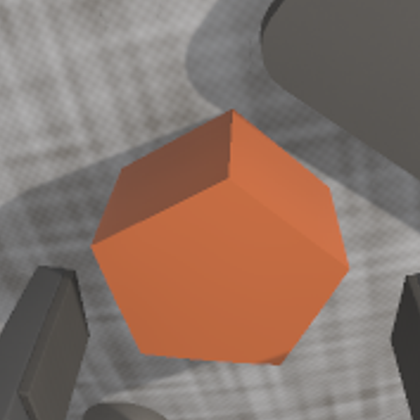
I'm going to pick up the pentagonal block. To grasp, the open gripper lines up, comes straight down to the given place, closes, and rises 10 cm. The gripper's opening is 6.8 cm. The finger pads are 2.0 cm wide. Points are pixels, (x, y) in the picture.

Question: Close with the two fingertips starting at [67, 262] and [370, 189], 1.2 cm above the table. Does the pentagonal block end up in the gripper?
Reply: Yes
